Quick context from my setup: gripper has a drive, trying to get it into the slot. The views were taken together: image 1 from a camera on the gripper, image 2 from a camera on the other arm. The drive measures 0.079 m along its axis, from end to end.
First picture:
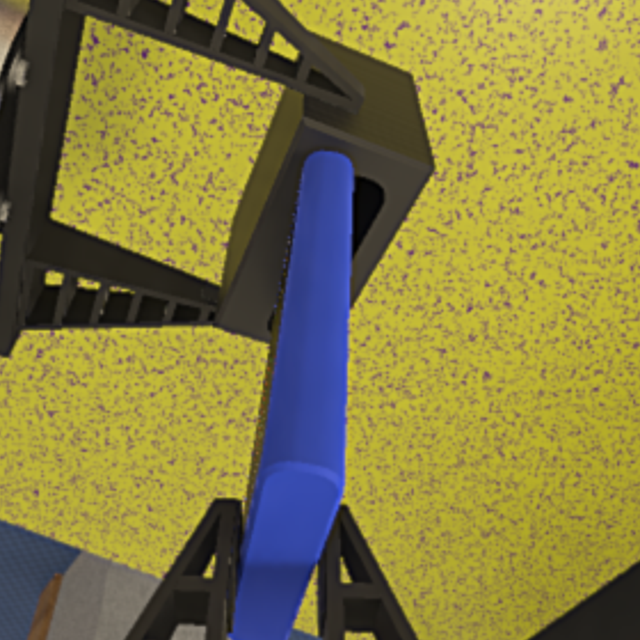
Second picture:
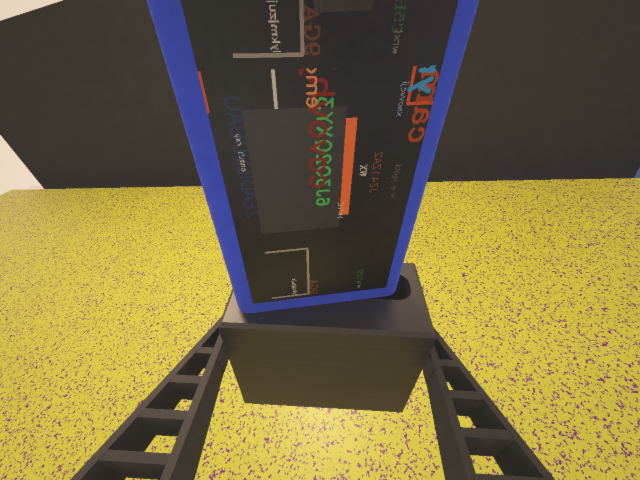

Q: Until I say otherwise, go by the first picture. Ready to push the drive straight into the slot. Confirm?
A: No. Swing the drive's tail end 2.7 deg right, pivoting on its tip. Turn it 12.0 deg clockwise, as seen from its tail end. Shift the drive 0.003 m right and 0.006 m away from the camera. Then guide it straight in.

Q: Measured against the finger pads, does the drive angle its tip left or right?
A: Right

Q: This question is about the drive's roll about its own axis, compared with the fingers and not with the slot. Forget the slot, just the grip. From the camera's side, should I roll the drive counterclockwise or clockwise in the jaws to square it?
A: counterclockwise

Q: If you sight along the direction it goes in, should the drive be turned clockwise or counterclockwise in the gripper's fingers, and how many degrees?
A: Counterclockwise, 7.7 degrees
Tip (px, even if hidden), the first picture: (310, 248)
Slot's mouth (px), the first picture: (321, 267)
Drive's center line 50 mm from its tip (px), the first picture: (292, 415)
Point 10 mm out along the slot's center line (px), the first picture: (321, 294)
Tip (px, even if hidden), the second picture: (318, 292)
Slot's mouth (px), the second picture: (332, 283)
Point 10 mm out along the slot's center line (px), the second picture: (333, 260)
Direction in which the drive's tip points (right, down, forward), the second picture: [-0.01, 0.74, 0.67]
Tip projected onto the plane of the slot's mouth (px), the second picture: (318, 293)
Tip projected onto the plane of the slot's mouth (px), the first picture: (310, 247)
